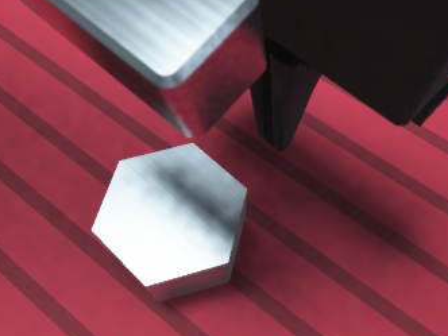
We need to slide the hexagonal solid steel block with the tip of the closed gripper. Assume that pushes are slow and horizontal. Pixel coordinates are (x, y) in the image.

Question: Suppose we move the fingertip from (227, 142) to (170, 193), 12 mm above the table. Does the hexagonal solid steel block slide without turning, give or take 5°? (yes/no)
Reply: no
